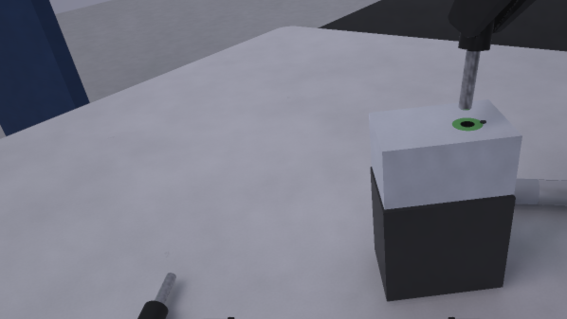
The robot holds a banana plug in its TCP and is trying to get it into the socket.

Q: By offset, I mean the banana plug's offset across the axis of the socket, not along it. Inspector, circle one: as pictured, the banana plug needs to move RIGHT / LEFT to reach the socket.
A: Right
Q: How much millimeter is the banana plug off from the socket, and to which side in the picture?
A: 1.1 mm to the left
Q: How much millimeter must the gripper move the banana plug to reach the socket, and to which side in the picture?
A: 1.1 mm to the right
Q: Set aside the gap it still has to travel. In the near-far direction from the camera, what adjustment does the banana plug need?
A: Move it farther from the camera.
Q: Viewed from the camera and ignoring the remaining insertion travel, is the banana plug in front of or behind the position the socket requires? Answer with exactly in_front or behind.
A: in_front
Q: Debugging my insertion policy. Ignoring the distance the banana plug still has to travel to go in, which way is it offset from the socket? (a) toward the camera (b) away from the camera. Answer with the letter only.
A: a
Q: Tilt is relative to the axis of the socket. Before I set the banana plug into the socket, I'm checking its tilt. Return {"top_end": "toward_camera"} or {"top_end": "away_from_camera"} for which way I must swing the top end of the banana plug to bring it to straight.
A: {"top_end": "toward_camera"}
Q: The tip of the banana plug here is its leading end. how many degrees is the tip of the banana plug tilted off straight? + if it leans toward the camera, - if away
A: +10°
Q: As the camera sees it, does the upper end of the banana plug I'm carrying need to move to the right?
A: No
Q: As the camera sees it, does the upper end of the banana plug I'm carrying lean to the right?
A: Yes
